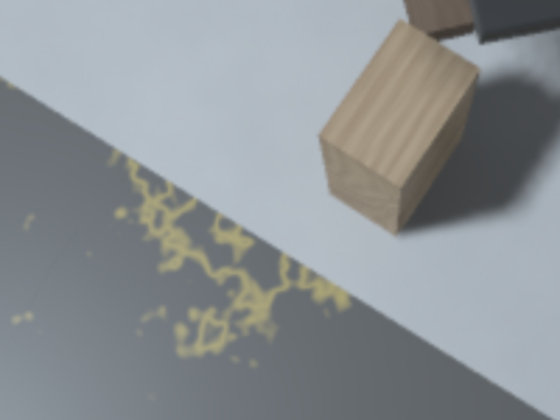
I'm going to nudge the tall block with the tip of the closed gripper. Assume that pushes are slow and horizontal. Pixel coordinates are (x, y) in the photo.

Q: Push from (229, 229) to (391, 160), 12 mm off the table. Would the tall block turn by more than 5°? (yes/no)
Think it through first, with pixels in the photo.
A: In the photo, it goes mostly right.
The center of mass is at (397, 137). Projected to the push's height, it's at (396, 159).
The push's line passes through the center of mass.
Pushing right, through the center of mass, slides it with almost no turn.
Answer: no
